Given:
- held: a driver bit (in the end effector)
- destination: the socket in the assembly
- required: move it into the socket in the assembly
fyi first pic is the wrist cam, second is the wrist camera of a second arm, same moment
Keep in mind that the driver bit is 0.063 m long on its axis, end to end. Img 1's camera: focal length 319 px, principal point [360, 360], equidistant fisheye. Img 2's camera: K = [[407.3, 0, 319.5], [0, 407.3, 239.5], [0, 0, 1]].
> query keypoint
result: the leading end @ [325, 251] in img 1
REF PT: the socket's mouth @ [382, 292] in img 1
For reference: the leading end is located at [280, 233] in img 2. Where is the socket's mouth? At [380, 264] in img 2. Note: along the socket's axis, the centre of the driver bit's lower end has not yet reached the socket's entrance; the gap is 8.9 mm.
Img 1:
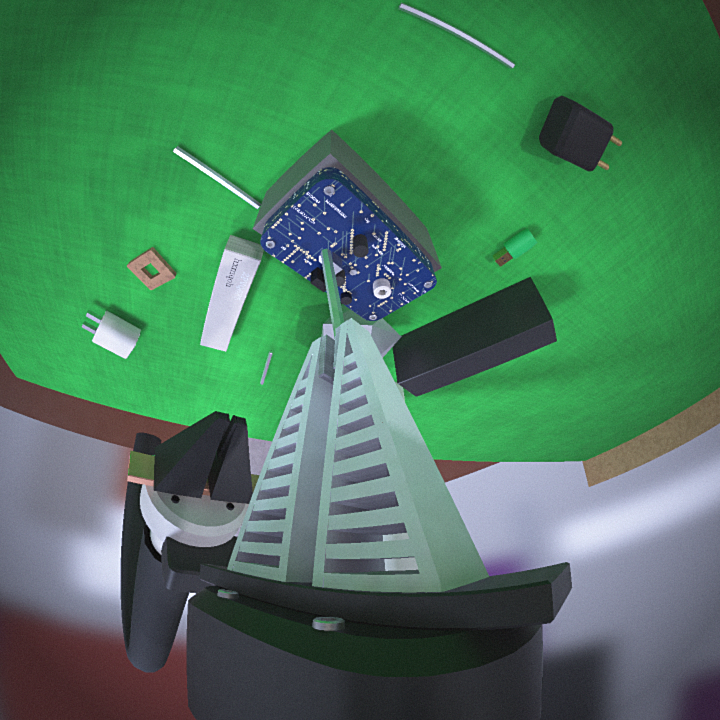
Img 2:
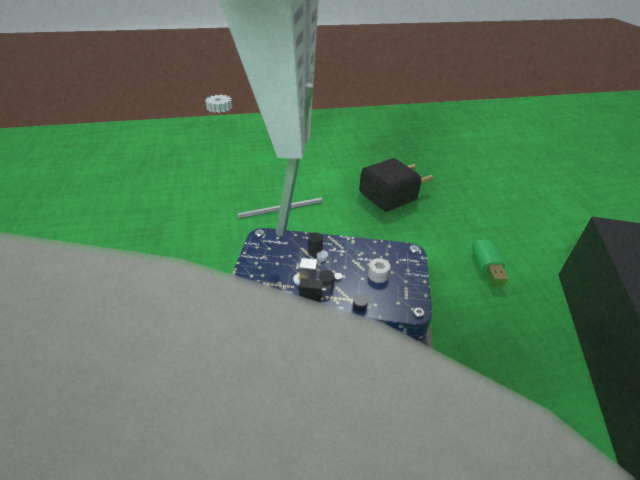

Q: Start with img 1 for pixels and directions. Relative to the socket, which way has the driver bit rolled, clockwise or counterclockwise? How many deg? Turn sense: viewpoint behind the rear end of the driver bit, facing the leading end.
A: Can't tell exactly from this view: probably between 14° clockwise and 14° counterclockwise. A closer look or another angle would help.
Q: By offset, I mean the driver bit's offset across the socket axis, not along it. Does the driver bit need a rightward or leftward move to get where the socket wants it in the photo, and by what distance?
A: Rightward, 23.6 mm
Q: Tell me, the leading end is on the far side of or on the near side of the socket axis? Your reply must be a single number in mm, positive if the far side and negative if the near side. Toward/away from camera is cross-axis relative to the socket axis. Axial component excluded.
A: -35.0
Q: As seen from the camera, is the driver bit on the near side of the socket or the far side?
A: near
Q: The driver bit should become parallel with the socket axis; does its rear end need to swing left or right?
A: left
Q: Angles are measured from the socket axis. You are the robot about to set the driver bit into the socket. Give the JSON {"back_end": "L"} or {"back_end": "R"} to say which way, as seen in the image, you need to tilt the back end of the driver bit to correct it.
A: {"back_end": "L"}
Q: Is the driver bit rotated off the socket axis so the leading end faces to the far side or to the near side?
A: near side
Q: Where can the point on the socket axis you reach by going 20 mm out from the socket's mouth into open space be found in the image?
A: [387, 323]
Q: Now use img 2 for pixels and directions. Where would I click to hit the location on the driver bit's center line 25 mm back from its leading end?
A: [289, 183]
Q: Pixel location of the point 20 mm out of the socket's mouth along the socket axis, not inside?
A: [386, 227]
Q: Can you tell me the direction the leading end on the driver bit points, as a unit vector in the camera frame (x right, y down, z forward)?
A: [-0.20, 0.74, 0.64]
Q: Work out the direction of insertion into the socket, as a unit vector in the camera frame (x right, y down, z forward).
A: [-0.02, 0.76, 0.65]
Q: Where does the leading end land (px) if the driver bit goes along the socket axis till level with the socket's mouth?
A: [281, 249]
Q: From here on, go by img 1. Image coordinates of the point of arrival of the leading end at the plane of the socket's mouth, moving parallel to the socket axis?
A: [325, 239]
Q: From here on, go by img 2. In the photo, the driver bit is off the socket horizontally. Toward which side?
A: The left side
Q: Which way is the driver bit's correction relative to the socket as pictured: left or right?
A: Right
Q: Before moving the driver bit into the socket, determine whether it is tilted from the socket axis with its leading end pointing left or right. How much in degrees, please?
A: 10° left
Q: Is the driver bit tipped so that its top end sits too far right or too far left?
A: right
